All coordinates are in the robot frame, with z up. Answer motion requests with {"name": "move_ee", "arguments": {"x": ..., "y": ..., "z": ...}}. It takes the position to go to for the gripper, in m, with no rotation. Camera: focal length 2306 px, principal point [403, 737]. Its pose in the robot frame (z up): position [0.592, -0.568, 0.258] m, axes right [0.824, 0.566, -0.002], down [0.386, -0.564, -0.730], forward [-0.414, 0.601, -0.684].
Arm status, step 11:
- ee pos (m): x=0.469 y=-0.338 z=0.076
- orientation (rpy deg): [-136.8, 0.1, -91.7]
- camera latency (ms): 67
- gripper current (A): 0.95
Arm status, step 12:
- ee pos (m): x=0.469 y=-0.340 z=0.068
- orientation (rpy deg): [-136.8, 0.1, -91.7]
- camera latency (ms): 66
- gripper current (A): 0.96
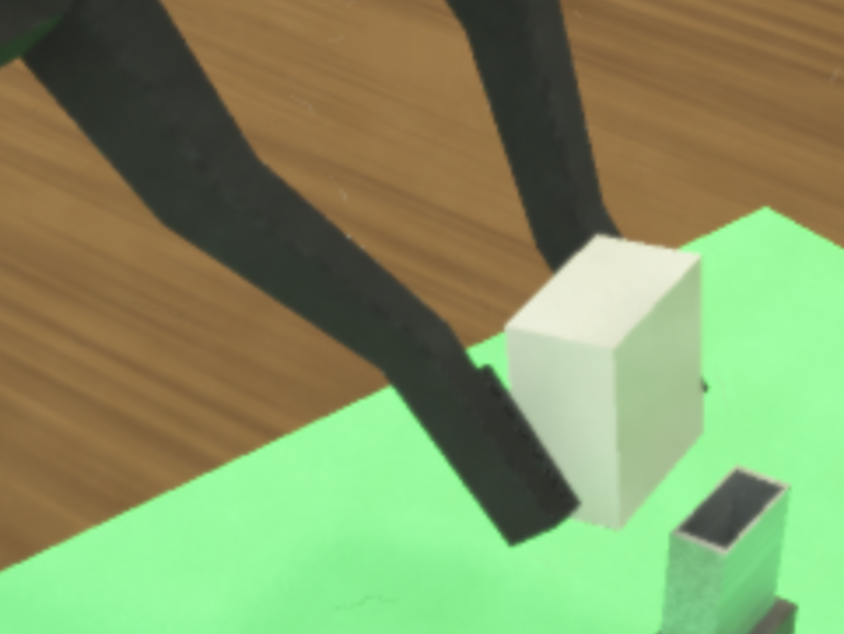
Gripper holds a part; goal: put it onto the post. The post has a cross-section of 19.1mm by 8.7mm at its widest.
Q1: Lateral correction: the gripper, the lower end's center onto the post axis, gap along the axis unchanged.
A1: {"name": "move_ee", "arguments": {"x": 0.484, "y": -0.333, "z": 0.068}}

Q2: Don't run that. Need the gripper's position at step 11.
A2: x=0.469 y=-0.338 z=0.076
